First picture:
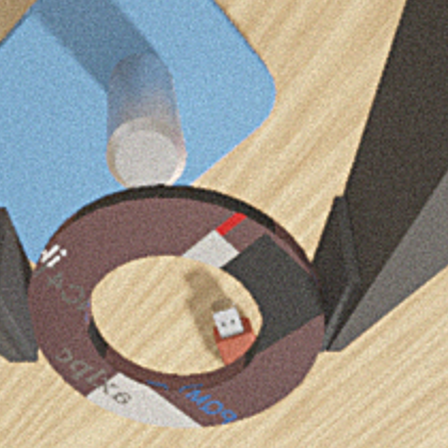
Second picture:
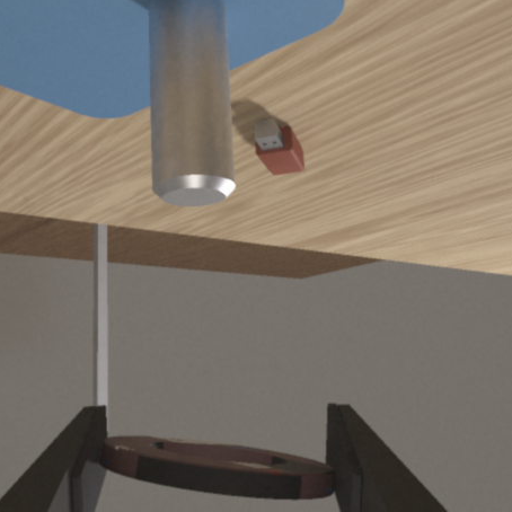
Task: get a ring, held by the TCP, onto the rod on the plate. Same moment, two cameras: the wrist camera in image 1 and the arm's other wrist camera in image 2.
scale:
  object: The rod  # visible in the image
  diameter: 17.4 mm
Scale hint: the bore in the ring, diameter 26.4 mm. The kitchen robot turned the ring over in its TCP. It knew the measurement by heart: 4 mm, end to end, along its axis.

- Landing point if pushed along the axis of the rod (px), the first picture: (160, 164)
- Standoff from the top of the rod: 50.7 mm
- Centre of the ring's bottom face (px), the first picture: (175, 312)
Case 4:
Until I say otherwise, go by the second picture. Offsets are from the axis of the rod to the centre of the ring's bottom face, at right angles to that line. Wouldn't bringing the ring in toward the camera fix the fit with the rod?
Yes
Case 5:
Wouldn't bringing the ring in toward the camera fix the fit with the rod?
Yes
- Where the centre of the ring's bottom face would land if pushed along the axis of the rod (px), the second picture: (207, 198)
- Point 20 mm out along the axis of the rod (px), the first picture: (149, 207)
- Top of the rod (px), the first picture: (146, 160)
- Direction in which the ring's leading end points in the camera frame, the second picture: [0.12, -0.96, 0.24]
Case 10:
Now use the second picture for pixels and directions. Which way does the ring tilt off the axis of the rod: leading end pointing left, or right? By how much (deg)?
Right, 9.8°
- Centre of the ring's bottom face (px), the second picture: (218, 452)
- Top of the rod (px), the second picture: (194, 197)
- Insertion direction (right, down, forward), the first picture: [-0.06, -0.64, 0.77]
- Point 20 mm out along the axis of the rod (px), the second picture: (197, 292)
